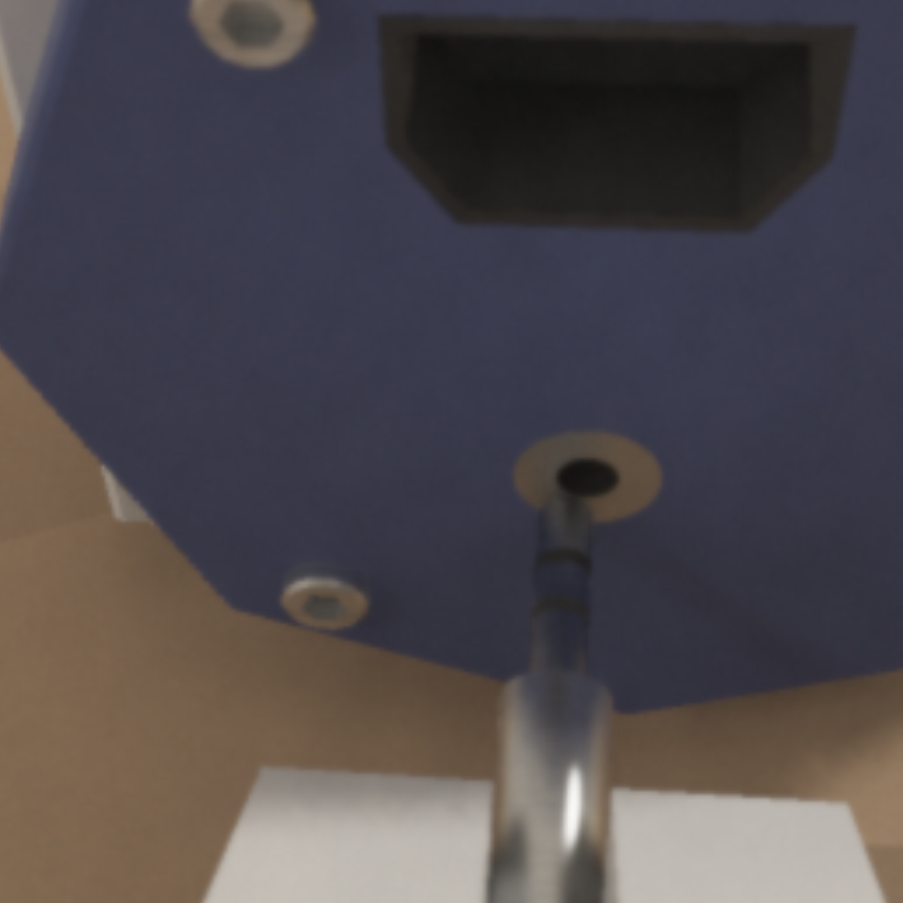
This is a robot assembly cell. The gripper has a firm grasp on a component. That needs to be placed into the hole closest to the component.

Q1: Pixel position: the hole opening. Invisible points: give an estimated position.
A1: (587, 477)
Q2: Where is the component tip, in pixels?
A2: (566, 508)
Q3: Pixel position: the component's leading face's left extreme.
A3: (547, 507)
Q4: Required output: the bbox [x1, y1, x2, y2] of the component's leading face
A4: [547, 497, 585, 520]
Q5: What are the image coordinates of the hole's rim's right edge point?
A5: (619, 478)
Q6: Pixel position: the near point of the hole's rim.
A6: (588, 457)
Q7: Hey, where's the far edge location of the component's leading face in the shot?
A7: (565, 520)
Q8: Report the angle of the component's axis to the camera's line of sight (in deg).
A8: 54
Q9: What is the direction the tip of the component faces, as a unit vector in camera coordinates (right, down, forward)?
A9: [0.08, -0.88, 0.47]
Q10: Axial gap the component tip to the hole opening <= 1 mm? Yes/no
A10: Yes
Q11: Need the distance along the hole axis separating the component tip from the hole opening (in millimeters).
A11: 0.2
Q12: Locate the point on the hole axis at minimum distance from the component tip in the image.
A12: (587, 479)
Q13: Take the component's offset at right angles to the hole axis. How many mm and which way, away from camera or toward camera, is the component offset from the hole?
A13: 3.0 mm away from the camera.
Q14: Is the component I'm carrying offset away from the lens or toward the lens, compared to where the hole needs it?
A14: It's offset away from the lens.
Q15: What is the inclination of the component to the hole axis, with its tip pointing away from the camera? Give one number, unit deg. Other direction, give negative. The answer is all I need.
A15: -1
